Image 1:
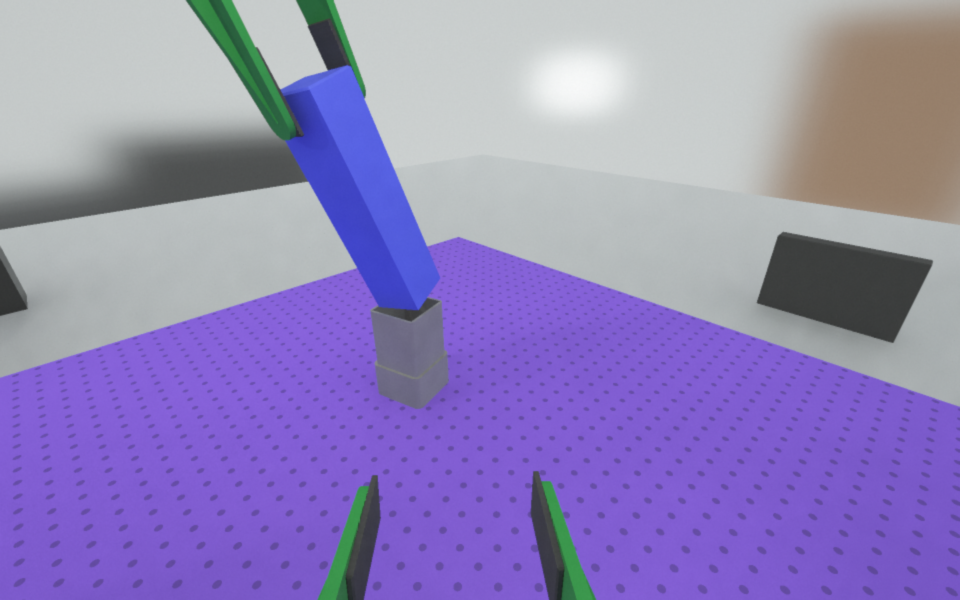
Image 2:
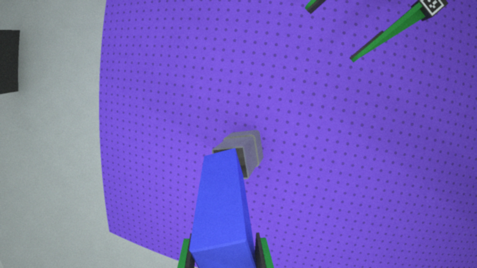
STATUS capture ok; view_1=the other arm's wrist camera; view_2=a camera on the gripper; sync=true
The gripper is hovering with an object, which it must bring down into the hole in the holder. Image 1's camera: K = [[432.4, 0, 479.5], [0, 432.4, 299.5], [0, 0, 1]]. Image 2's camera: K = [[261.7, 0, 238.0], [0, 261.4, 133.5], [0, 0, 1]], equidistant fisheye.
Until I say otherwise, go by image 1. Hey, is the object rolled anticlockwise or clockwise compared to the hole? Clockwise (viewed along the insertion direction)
anticlockwise
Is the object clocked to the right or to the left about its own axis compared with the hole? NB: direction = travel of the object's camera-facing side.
right
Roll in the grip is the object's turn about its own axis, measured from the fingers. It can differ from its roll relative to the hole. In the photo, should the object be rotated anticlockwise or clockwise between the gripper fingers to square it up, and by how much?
It should be rotated 15° clockwise between the fingers.
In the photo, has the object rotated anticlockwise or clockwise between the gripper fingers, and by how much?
It has rotated 15° anticlockwise between the fingers.
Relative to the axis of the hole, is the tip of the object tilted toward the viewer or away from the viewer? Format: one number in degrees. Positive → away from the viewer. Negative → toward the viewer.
9
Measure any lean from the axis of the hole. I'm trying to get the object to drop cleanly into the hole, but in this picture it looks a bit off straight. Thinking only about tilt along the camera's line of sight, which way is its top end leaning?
Toward the camera
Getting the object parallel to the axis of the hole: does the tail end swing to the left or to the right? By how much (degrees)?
17° right
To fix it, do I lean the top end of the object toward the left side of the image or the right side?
Right side
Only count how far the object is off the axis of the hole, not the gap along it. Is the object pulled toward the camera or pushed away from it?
pushed
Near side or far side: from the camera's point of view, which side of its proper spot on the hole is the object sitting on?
Far side
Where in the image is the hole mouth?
(406, 305)
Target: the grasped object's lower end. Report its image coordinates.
(410, 293)
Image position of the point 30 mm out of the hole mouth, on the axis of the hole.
(402, 263)
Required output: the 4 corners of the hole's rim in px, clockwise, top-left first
(372, 310), (402, 291), (439, 301), (411, 321)
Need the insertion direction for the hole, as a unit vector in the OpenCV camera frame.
[0.01, 0.89, 0.45]
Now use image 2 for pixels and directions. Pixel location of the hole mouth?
(230, 163)
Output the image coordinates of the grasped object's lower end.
(223, 165)
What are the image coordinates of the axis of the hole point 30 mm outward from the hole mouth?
(220, 174)
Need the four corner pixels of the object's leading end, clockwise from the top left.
(205, 156), (234, 148), (241, 174), (214, 181)
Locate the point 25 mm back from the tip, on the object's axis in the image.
(224, 177)
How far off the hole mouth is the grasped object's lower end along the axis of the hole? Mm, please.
7.2 mm
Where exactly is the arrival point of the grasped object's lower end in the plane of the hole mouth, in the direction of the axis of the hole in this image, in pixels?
(226, 163)
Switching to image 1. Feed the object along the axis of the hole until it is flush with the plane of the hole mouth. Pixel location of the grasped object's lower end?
(411, 303)
